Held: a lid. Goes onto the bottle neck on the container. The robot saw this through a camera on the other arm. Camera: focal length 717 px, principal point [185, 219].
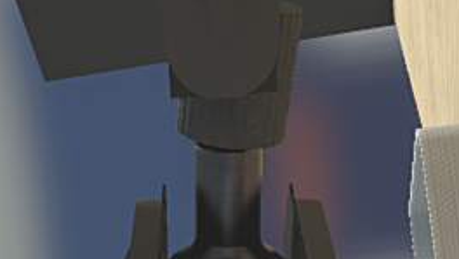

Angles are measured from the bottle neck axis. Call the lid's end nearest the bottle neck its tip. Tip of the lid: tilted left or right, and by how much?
Left by 6°
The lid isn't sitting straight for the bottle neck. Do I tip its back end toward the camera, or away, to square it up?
Away
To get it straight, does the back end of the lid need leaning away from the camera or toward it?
Away from the camera
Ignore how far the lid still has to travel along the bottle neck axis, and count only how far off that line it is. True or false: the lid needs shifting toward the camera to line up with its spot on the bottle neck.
False
